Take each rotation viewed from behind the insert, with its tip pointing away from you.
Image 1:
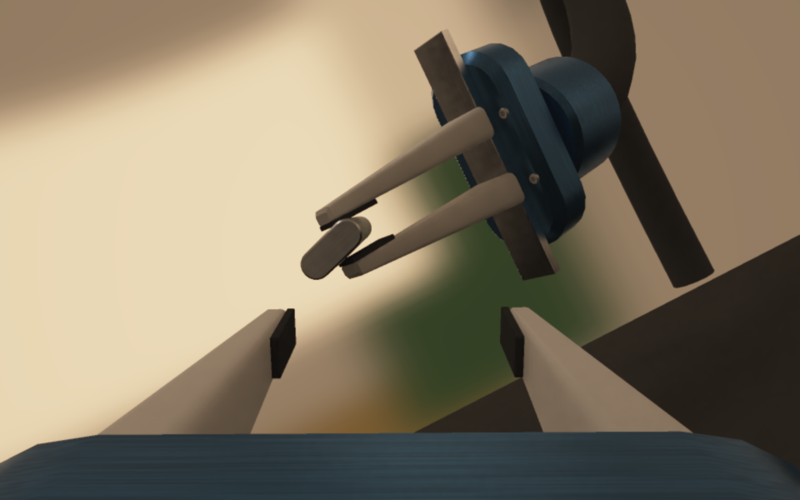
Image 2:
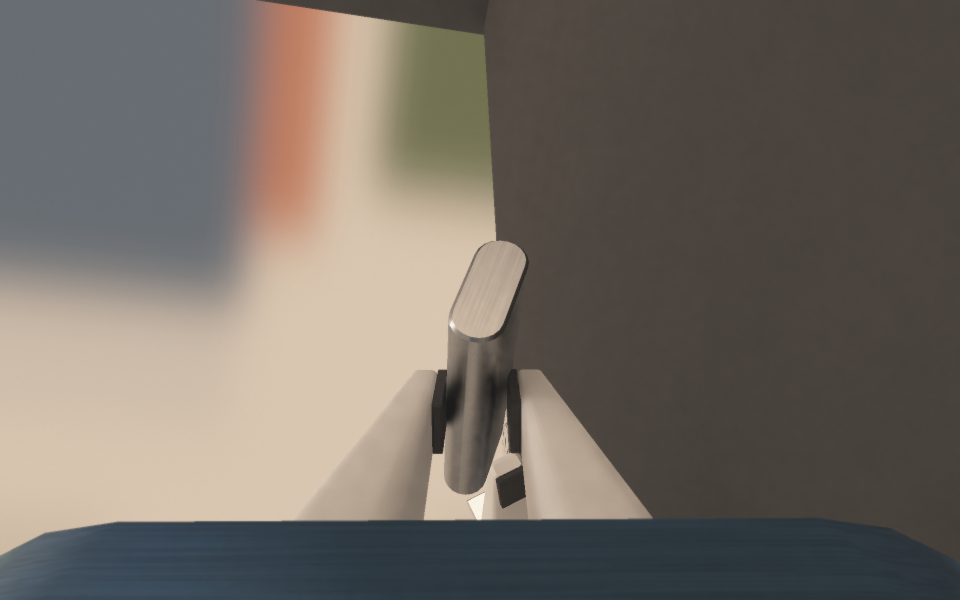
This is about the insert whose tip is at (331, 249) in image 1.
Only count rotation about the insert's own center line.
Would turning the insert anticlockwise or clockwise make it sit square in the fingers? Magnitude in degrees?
Anticlockwise, 18 degrees
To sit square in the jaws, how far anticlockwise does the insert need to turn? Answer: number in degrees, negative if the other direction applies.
+18
